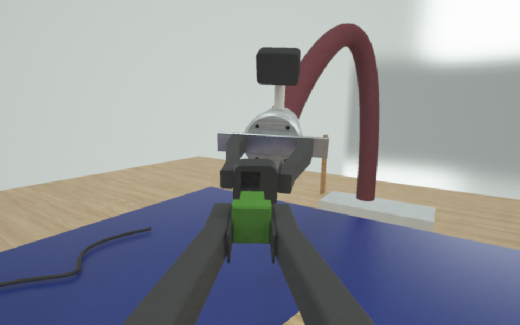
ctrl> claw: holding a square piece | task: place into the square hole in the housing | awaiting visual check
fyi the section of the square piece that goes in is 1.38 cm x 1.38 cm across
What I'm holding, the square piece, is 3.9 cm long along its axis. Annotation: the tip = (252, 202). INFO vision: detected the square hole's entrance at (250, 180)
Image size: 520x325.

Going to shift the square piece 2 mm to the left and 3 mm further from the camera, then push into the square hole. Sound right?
No. That move goes the wrong way. Tilt the square piece's back end 10 deg further from the camera, pivoting on its tip. Shift the square piece 2 mm to the left and 3 mm nearer to the camera. Then guide it straight in.
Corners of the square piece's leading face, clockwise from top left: (241, 191), (263, 191), (263, 212), (241, 212)
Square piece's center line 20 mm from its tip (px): (251, 212)
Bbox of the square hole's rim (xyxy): [240, 171, 260, 190]
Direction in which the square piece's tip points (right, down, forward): [-0.01, -0.16, 0.99]
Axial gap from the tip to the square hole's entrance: 28 mm
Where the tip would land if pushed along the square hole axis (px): (252, 184)
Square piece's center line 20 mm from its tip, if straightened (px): (252, 218)
